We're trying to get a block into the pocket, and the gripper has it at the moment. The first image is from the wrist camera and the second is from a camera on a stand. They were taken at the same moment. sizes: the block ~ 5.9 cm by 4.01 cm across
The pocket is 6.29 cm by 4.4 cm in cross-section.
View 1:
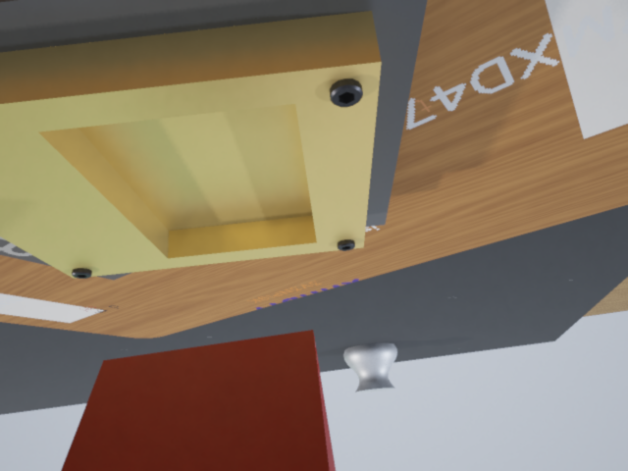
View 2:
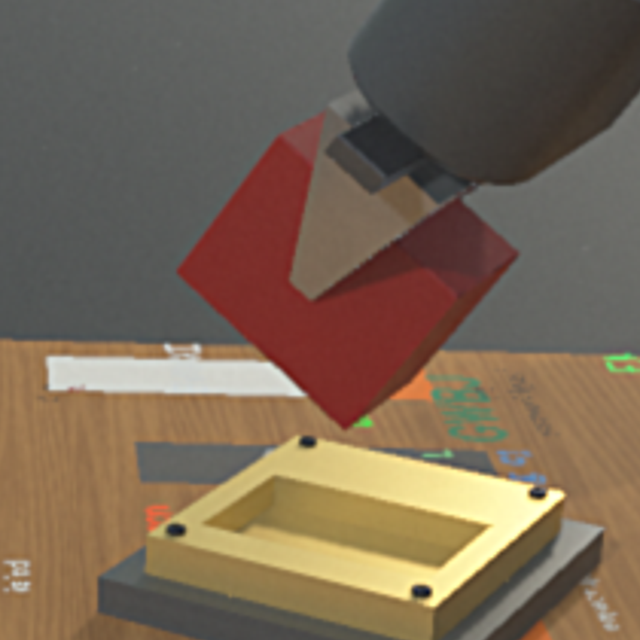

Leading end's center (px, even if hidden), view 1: (240, 434)
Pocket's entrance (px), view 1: (214, 202)
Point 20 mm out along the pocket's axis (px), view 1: (215, 284)
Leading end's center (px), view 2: (293, 329)
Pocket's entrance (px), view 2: (347, 524)
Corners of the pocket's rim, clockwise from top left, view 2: (200, 524), (274, 474), (493, 525), (427, 580)
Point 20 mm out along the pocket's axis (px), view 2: (351, 452)
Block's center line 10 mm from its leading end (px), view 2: (314, 303)
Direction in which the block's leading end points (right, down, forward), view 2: [-0.47, 0.69, 0.55]
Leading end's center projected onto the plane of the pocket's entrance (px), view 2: (283, 510)
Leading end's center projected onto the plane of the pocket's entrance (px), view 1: (234, 232)

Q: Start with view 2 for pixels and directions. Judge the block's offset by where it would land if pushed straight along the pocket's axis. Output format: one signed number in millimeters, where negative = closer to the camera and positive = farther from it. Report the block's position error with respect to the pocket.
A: 6.4

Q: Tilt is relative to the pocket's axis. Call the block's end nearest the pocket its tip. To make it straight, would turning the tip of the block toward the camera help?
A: Yes

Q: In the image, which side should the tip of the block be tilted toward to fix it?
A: Right

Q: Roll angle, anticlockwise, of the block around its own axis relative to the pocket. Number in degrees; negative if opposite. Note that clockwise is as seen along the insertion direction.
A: 0

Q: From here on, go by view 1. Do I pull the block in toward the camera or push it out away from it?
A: Pull it in toward the camera, 17.3 mm.
